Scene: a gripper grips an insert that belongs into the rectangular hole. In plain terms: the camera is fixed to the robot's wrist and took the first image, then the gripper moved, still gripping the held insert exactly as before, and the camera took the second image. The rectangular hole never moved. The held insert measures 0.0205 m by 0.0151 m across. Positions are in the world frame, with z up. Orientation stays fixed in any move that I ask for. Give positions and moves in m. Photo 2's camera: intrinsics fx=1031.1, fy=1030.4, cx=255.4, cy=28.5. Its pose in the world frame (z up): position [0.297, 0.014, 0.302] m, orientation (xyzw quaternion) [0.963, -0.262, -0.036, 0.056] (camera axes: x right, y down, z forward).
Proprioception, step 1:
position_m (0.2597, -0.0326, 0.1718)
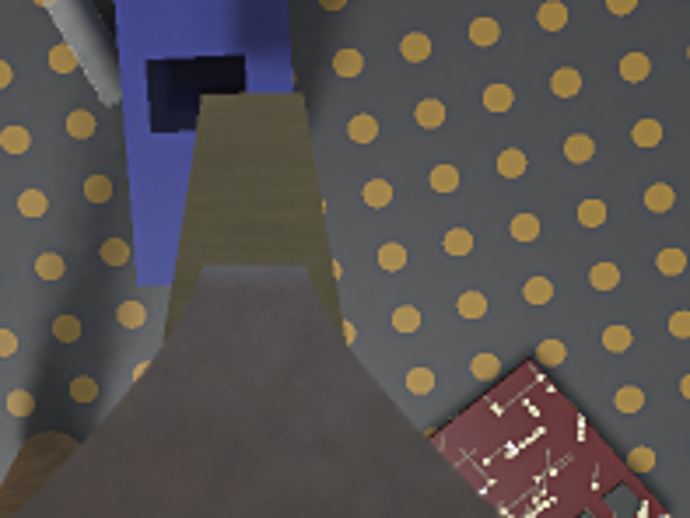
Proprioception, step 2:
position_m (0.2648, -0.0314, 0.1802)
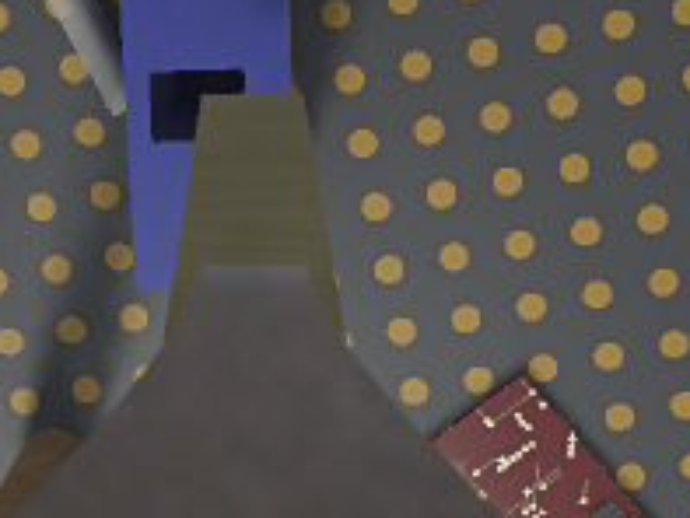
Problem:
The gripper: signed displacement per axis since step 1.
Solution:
(0.0051, 0.0012, 0.0084)

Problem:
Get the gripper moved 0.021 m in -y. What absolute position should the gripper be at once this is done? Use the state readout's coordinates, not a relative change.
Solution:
(0.2648, -0.0524, 0.1802)
